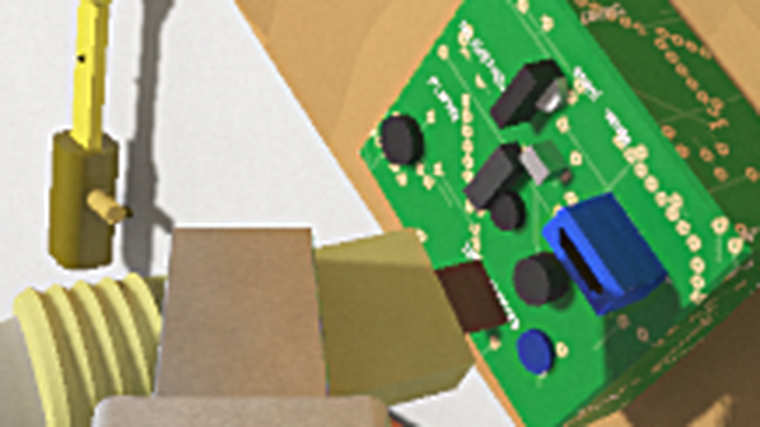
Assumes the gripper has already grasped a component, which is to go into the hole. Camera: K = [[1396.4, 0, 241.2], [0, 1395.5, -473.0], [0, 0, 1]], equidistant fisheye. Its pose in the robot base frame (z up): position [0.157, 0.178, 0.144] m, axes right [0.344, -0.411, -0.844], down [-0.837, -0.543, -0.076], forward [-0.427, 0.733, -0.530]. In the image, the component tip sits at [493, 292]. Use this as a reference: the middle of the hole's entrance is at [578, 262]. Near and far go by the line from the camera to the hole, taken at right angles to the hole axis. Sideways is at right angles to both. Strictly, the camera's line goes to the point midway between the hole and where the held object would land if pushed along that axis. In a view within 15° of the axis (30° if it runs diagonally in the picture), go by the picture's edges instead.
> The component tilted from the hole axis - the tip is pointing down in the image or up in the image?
down
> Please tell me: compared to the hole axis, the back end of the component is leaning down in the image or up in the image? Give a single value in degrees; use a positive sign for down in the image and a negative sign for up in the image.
-3.6
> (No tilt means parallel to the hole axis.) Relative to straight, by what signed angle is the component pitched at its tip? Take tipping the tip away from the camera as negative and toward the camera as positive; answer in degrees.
+11.9°
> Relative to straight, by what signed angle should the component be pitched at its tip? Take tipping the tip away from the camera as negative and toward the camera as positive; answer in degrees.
-11.9°
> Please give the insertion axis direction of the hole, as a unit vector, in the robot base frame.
[0.00, 0.00, -1.00]
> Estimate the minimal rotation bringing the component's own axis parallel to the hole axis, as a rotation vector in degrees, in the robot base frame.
[7, 10, 0]
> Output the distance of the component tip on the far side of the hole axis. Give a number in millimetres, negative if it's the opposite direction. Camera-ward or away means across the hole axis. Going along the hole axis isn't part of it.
2
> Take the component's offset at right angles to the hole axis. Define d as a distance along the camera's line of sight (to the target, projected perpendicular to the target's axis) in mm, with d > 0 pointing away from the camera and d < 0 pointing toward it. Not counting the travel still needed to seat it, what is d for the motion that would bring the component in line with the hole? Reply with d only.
-2
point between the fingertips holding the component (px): [241, 328]
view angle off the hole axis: 47.6 degrees
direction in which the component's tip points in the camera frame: [0.94, 0.00, 0.35]
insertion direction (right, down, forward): [0.84, 0.08, 0.53]
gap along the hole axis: 12 mm
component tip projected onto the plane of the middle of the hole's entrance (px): [568, 266]
